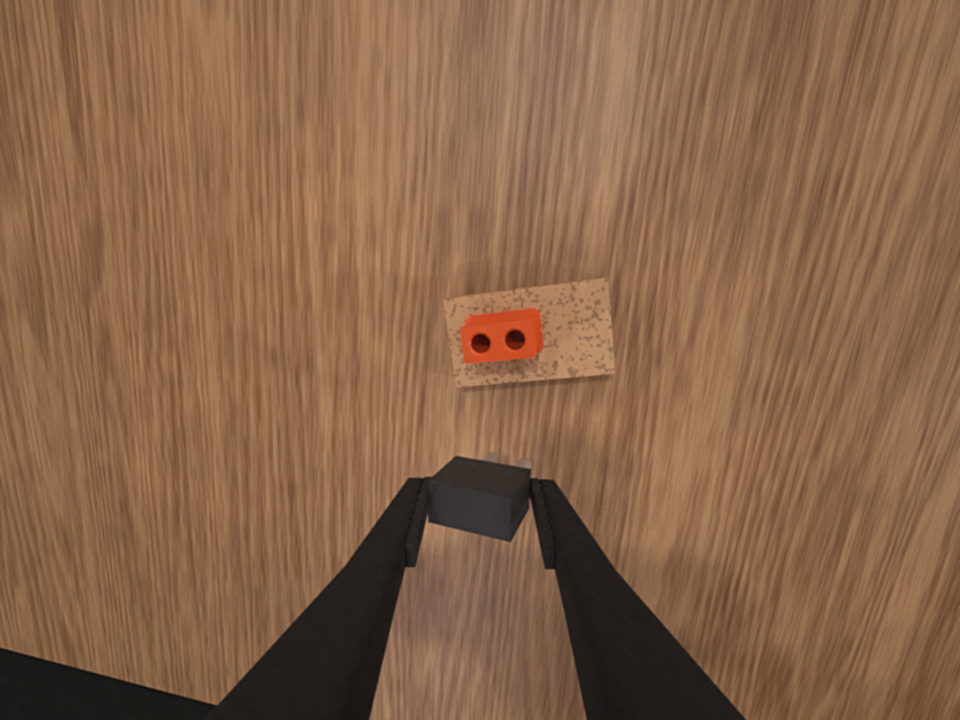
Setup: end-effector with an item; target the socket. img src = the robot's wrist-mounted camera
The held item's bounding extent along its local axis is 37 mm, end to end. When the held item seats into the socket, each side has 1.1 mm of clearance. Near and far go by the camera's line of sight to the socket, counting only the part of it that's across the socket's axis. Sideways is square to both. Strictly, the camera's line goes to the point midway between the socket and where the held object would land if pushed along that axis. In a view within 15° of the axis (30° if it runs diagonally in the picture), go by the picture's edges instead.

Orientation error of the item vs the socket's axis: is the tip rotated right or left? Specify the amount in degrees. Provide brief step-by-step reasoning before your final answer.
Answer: Tip at [508, 460]
30 mm back along its center line: [476, 499]
If it were straight, that would be at [496, 505]
The difference has a component of 20.4 px left
At about 3.5 px/mm, that's 20.4 / 3.5 = 5.8 mm
Its tail end leans asin(5.8 / 30) = 11° that way, so its tip points right
Answer: 11° right
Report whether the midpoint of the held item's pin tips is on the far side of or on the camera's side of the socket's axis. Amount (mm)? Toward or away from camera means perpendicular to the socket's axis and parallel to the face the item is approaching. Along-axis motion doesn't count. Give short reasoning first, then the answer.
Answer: Tip at [508, 460], socket at [497, 342]
Gap along the axis ≈ 2.7 mm
Pushed straight in, it lands at [509, 457]
Its miss has a component of 101.8 px away from the camera
Scale that way ≈ 2.71 px/mm
Offset = 101.8 / 2.71 = 37.6 mm
Answer: 37.6 mm to the far side
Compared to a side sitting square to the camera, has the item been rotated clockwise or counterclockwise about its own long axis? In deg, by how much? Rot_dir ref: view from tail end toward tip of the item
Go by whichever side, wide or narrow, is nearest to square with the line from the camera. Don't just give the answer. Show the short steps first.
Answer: Across its tip, its midline runs from [486, 457] to [530, 464]
Square to the camera, that would run from [490, 445] to [526, 476]
So it's rolled about 34° counterclockwise
Answer: 34° counterclockwise
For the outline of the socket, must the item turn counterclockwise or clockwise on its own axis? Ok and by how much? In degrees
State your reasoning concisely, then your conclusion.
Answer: Across its tip, its midline runs from [486, 457] to [530, 464]
Matched to the socket, that would run from [486, 460] to [530, 461]
So it's rolled about 8° clockwise
Answer: 8° counterclockwise
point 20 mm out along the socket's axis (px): [488, 353]
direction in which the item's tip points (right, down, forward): [0.36, -0.16, 0.92]
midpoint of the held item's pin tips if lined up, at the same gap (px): [496, 343]
